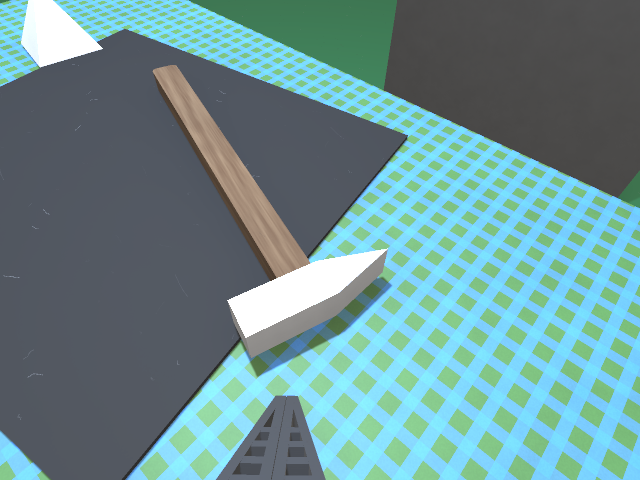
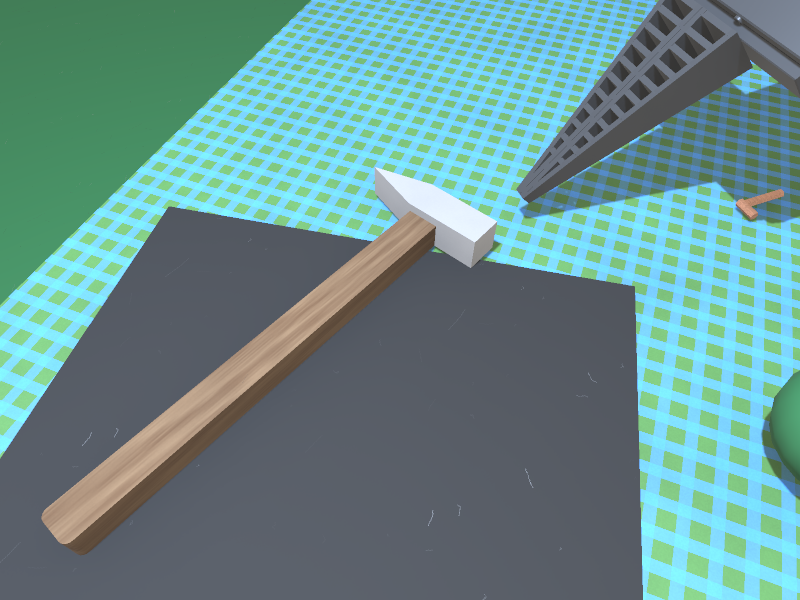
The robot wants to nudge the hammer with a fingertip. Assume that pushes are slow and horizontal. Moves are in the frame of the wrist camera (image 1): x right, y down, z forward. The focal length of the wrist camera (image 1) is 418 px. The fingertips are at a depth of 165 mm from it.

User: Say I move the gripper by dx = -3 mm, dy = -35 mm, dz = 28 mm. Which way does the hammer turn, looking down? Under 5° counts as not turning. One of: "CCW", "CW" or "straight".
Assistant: straight

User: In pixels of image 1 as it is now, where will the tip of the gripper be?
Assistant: [285, 305]

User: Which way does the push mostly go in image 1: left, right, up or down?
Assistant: up

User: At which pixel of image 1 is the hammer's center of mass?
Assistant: [285, 271]

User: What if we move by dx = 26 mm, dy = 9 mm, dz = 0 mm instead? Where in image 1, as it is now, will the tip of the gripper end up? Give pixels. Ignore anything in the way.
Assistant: [352, 427]
